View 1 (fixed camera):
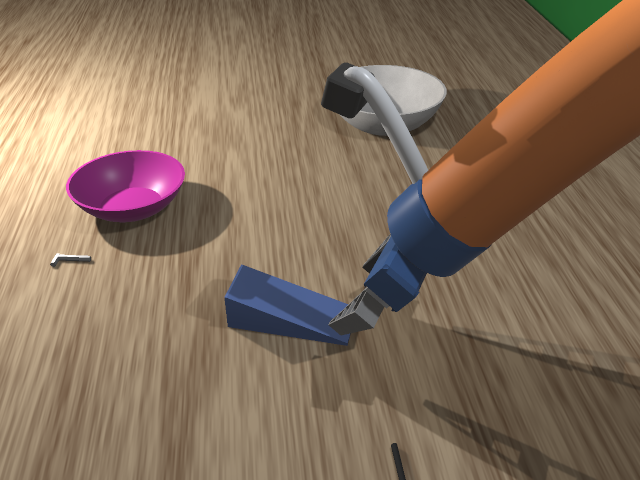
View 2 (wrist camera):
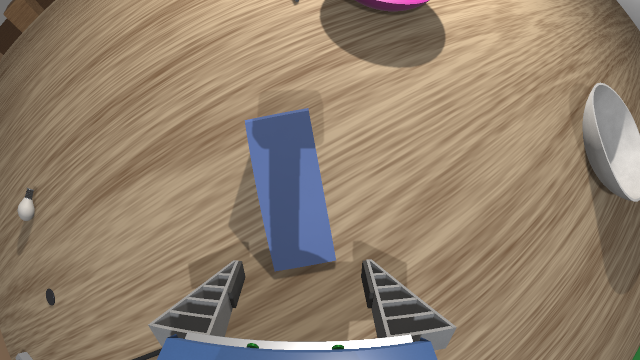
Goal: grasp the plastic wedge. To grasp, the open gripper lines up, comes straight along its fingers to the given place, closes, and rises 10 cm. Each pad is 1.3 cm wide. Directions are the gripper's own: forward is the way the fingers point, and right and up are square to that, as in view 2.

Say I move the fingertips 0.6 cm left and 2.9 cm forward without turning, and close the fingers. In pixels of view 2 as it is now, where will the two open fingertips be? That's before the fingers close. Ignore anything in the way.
(245, 242) and (347, 241)

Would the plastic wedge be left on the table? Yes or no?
Yes

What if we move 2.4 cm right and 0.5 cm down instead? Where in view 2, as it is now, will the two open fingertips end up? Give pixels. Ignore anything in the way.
(282, 276) and (398, 272)

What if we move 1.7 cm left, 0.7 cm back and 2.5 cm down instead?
(223, 302) and (333, 305)

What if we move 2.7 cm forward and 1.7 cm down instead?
(255, 263) and (354, 262)

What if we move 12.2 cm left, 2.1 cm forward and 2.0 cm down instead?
(122, 259) and (191, 267)

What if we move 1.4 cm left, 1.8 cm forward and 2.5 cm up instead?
(223, 219) and (337, 218)

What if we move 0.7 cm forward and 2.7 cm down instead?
(252, 291) and (356, 291)
